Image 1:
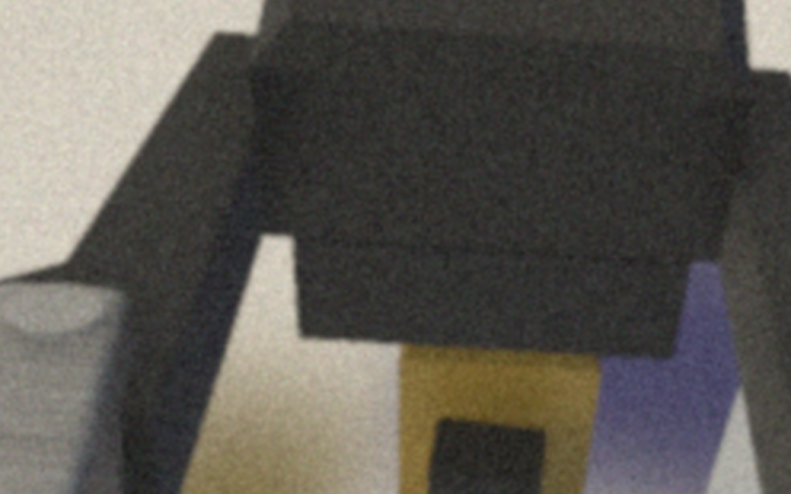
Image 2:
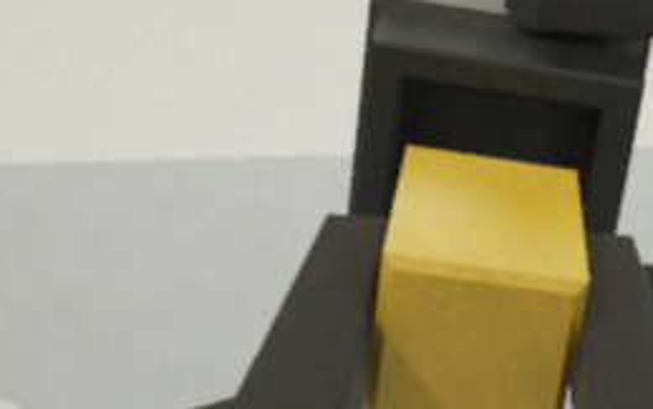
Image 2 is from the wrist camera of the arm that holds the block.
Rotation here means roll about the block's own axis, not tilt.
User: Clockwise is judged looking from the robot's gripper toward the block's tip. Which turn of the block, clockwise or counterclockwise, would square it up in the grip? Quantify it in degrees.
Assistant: 4 degrees counterclockwise

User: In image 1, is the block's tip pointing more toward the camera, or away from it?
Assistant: Toward

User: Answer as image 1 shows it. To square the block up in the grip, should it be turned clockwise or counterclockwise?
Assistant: Clockwise
